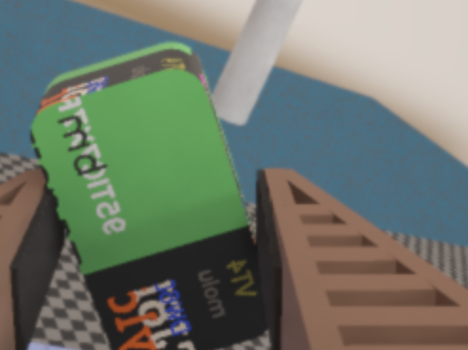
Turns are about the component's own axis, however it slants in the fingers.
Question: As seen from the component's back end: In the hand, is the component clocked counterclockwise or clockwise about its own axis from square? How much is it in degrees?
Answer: Counterclockwise, 16 degrees
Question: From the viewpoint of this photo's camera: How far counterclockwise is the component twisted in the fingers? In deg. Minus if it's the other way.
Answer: +16
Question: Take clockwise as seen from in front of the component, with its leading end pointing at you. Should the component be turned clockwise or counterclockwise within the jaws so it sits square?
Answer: Counterclockwise
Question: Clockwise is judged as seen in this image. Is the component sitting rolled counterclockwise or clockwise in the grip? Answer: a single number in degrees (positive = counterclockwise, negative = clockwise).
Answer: +16
